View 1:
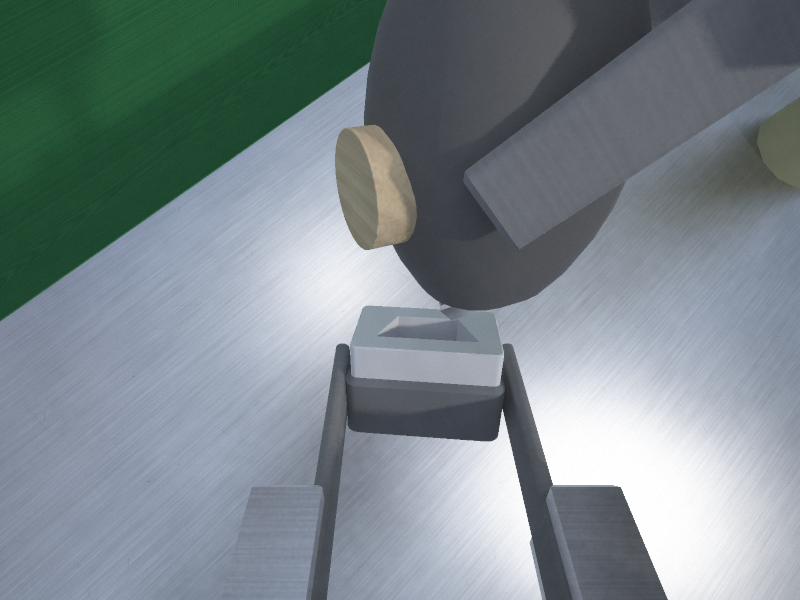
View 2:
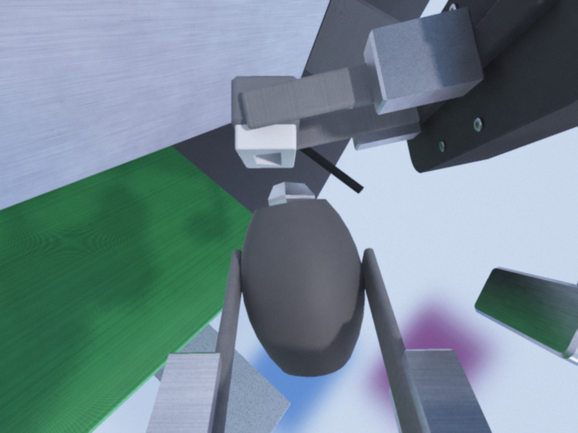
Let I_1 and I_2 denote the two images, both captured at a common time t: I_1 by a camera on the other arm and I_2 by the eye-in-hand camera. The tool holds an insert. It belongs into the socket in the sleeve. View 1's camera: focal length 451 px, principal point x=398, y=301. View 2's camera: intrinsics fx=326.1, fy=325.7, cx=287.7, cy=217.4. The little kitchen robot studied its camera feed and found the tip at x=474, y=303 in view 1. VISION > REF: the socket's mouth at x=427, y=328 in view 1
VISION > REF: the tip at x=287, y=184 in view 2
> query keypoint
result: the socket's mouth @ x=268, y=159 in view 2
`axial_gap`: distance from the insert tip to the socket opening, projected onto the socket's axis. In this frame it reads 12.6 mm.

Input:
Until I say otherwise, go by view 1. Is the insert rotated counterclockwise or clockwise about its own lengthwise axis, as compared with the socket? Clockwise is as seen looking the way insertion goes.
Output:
Counterclockwise
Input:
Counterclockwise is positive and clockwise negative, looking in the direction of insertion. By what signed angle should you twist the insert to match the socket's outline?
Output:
-30°
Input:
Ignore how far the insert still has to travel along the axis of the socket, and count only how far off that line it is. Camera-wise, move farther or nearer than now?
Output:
Farther
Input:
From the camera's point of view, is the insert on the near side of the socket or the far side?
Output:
The near side.
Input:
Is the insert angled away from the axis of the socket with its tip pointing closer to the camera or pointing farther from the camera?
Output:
Farther
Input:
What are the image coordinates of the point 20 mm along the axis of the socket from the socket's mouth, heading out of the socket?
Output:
x=431, y=259
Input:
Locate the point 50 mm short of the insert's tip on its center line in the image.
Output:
x=503, y=75
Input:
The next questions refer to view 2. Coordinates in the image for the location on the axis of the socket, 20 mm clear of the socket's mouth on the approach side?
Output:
x=268, y=204
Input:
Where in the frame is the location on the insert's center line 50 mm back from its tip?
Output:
x=308, y=306
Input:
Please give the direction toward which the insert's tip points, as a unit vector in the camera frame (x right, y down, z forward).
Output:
[-0.16, -0.99, 0.03]
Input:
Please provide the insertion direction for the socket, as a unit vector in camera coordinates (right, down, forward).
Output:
[-0.01, -1.00, 0.03]
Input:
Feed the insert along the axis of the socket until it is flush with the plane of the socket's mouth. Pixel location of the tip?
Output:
x=287, y=153
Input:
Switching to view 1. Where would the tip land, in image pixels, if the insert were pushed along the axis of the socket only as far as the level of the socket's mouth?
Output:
x=469, y=346
